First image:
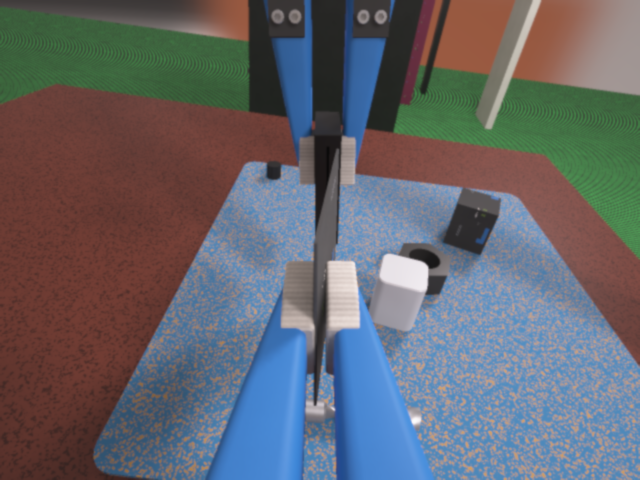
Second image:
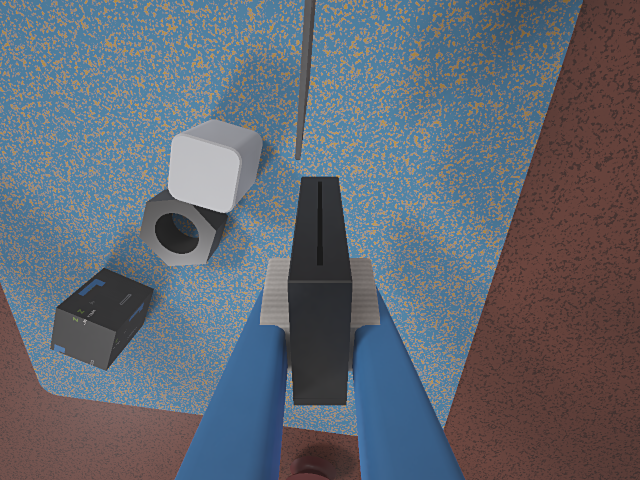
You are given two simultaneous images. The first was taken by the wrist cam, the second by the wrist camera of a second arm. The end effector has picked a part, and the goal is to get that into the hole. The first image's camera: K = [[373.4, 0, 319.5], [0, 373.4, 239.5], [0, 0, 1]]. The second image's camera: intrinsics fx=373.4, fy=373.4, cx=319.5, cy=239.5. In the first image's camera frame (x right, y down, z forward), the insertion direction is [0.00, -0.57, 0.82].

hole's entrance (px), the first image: (327, 194)
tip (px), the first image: (336, 207)
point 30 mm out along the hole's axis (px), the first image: (328, 224)
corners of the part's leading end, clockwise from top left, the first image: (336, 151), (338, 151), (335, 255), (333, 255)
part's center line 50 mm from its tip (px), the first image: (326, 263)
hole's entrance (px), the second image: (319, 214)
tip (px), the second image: (304, 110)
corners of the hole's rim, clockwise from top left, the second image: (318, 182), (321, 182), (322, 263), (317, 263)
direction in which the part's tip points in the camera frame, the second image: [-0.10, 0.81, 0.58]
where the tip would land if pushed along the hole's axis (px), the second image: (306, 229)
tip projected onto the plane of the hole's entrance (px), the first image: (334, 178)
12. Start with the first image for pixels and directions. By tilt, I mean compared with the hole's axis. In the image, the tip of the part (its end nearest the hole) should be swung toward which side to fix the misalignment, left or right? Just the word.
left
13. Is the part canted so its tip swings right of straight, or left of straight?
Right
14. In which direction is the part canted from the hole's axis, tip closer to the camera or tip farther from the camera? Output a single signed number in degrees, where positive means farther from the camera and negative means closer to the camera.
8
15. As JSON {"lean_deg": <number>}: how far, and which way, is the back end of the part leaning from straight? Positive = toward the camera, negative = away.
{"lean_deg": 8}
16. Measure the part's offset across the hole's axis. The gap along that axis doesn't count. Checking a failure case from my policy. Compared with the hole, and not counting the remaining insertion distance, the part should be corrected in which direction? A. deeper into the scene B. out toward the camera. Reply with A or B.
A
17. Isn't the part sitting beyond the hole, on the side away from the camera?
No
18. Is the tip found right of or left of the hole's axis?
right
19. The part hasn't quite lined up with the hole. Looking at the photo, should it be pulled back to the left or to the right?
It should be pulled back to the left.
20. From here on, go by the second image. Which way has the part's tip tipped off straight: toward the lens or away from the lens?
Away from the lens, by 7°.
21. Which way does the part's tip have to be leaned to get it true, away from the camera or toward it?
Toward
